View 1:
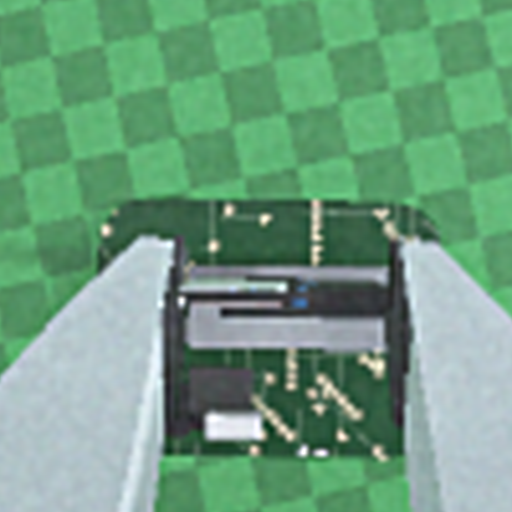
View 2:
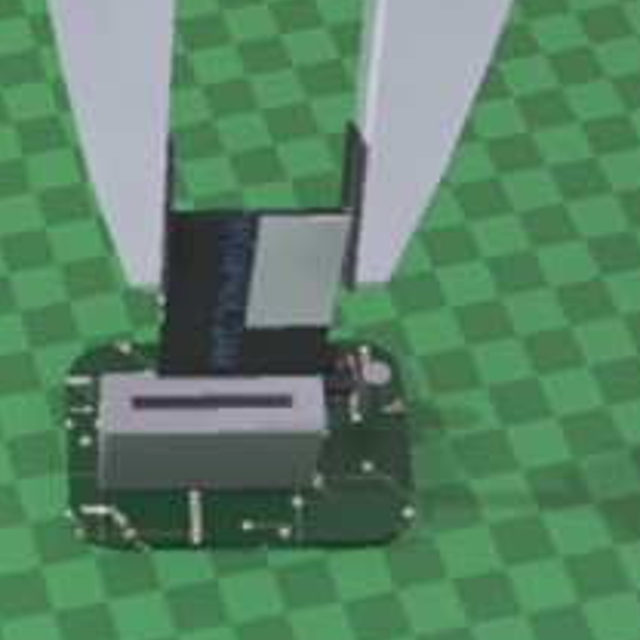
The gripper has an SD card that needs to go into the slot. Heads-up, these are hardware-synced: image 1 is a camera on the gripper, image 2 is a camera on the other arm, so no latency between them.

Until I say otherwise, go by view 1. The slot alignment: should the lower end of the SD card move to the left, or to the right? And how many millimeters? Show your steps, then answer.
Leading end at (286, 285), slot at (303, 309)
Gap along the axis ≈ 10.9 mm
Pushed straight in, it lands at (286, 282)
Its miss has a component of 17.9 px to the left
Scale that way ≈ 6.9 px/mm
Offset = 17.9 / 6.9 = 2.6 mm
=> 2.6 mm right
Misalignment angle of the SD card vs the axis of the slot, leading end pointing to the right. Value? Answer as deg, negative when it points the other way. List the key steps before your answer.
Leading end at (286, 285)
30 mm back along its center line: (286, 297)
If it were straight, that would be at (289, 294)
The difference has a component of 2.5 px to the left
At about 8.88 px/mm, that's 2.5 / 8.88 = 0.3 mm
Its tail end leans asin(0.3 / 30) = 1° that way, so its leading end points to the right
=> 1
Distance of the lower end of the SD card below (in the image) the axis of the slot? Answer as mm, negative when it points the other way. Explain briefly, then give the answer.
Leading end at (286, 285), slot at (303, 309)
Gap along the axis ≈ 10.9 mm
Pushed straight in, it lands at (286, 282)
Its miss has a component of 26.6 px toward the top of the picture
Scale that way ≈ 6.88 px/mm
Offset = 26.6 / 6.88 = 3.9 mm
=> -3.9
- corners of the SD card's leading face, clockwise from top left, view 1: (199, 275), (374, 278), (374, 294), (198, 291)
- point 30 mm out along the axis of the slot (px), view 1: (309, 322)
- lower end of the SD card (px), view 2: (237, 373)
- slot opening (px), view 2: (212, 401)
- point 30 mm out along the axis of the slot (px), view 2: (229, 262)
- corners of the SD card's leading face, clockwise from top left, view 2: (155, 368), (318, 367), (319, 378), (155, 379)
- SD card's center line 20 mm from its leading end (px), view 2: (251, 277)
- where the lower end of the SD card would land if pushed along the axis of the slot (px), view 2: (230, 421)
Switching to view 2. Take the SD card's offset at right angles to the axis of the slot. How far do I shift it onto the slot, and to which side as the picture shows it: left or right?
3.2 mm to the left
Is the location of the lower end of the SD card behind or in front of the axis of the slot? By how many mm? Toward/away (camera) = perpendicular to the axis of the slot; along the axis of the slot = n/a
3.4 mm in front
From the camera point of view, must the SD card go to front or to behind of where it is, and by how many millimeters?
To behind, 3.4 mm
